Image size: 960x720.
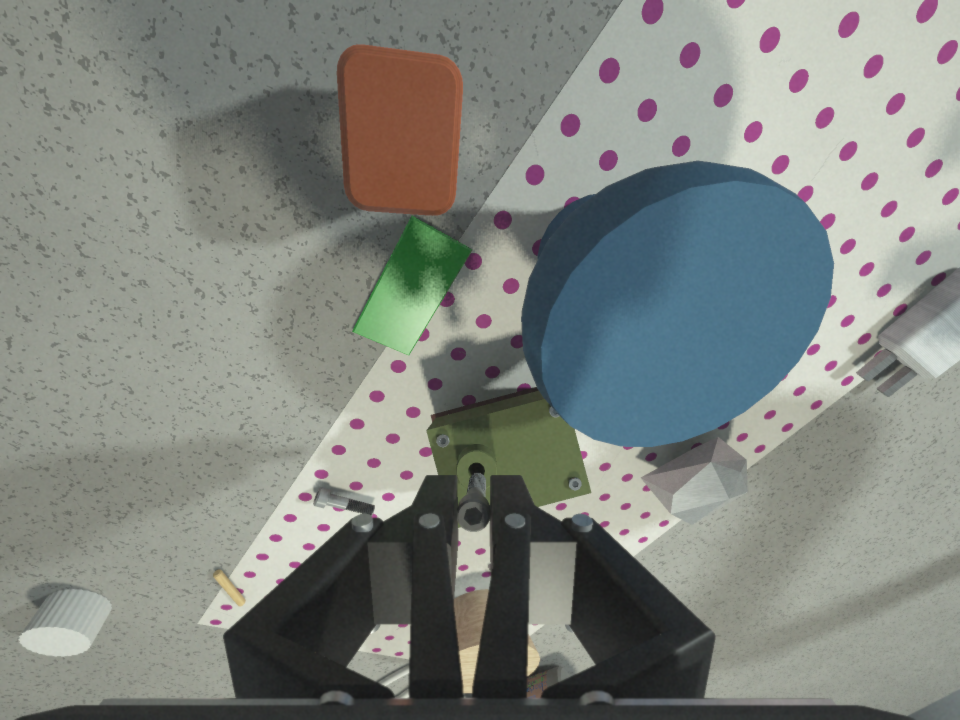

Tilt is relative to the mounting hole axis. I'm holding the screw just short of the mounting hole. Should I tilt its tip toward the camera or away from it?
Away from the camera.

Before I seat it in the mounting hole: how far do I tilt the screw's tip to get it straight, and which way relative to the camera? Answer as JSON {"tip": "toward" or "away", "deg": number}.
{"tip": "away", "deg": 2}

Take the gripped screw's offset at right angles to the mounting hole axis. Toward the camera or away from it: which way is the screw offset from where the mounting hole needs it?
Away

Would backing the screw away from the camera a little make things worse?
Yes

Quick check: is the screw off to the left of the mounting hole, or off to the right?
It's off to the right.
